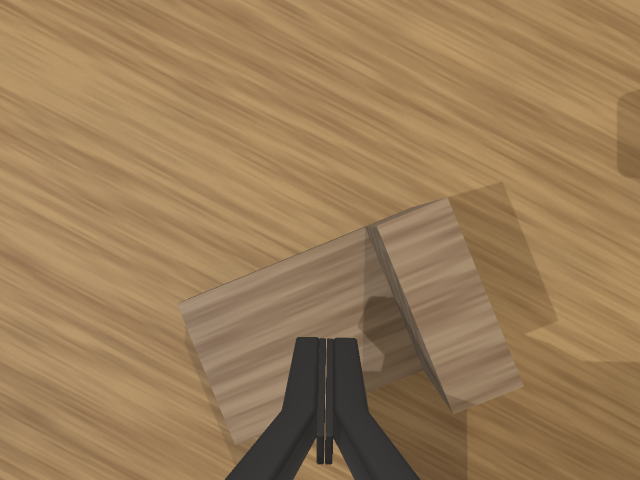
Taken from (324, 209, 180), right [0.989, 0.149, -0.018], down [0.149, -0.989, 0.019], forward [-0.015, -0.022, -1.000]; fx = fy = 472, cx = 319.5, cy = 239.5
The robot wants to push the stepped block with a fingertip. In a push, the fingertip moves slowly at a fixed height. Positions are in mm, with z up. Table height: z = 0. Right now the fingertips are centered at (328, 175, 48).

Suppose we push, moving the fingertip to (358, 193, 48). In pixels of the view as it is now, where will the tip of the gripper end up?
(440, 304)

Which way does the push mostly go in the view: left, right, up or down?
right

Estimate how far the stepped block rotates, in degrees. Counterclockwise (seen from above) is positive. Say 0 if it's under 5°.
0

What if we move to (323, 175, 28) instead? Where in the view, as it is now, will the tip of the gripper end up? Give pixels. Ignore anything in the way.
(311, 334)

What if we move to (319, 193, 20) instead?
(307, 274)

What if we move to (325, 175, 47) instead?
(313, 349)

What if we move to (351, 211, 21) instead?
(410, 237)

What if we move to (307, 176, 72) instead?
(236, 363)

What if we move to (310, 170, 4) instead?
(276, 326)

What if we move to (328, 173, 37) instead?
(325, 348)

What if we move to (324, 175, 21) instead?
(313, 330)
